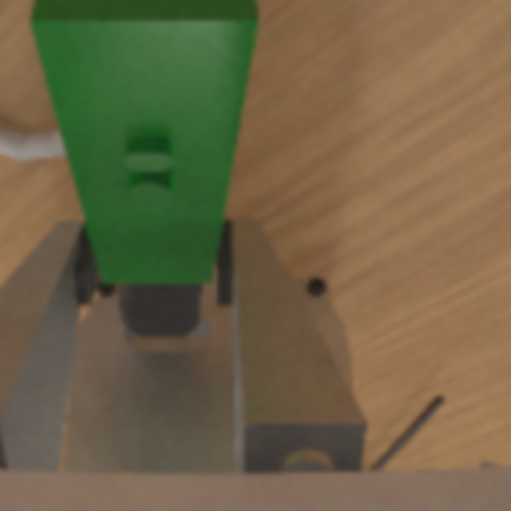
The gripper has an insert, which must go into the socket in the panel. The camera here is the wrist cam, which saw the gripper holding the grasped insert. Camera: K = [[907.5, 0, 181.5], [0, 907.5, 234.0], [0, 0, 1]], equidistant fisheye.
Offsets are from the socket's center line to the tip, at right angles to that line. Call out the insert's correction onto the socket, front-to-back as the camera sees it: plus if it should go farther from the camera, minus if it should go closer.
+1.2 mm
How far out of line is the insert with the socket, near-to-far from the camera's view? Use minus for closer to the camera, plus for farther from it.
-1.2 mm
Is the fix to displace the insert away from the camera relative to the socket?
Yes
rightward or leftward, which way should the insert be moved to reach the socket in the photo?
rightward
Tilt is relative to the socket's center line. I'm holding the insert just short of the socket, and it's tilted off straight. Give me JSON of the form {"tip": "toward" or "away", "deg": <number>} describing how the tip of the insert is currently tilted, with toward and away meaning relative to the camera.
{"tip": "toward", "deg": 2.3}
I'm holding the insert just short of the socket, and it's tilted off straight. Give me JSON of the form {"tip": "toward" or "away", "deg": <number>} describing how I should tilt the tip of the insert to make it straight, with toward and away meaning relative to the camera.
{"tip": "away", "deg": 2.3}
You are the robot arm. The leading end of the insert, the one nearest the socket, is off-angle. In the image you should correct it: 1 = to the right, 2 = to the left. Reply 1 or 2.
1
